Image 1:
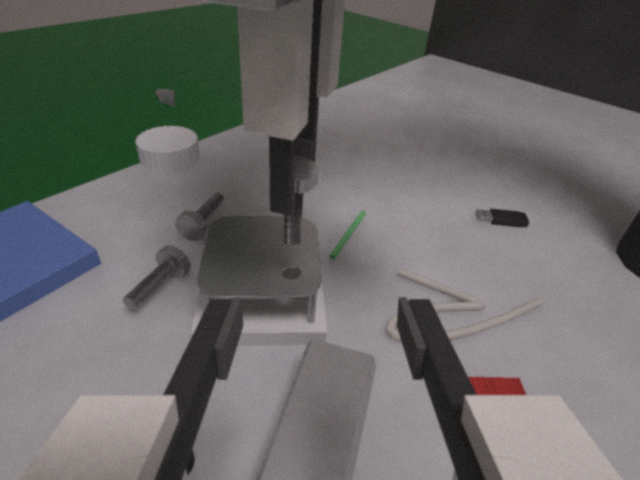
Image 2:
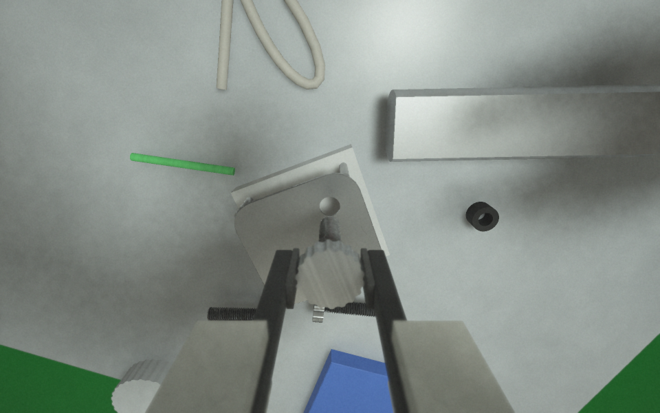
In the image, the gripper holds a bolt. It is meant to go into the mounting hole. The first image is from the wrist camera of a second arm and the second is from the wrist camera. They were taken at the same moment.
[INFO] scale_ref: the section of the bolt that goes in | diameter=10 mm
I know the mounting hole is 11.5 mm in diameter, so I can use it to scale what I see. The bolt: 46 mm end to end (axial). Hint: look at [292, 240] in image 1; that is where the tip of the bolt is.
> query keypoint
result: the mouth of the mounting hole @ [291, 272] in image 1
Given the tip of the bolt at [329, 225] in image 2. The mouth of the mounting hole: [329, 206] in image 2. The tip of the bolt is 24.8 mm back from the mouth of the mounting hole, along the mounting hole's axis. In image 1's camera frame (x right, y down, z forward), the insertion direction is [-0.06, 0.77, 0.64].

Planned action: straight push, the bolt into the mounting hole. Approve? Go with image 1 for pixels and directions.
Yes. It's lined up and straight, so guide it straight in.
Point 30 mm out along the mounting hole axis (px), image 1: [292, 233]
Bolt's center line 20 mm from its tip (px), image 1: [293, 211]
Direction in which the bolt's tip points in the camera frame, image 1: [-0.06, 0.77, 0.64]
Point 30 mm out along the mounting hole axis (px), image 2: [329, 229]
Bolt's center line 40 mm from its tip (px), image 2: [330, 270]
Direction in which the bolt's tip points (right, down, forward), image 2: [0.00, -0.36, 0.93]
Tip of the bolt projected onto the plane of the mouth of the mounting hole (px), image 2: [329, 206]
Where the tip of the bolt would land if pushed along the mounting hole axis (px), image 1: [291, 272]
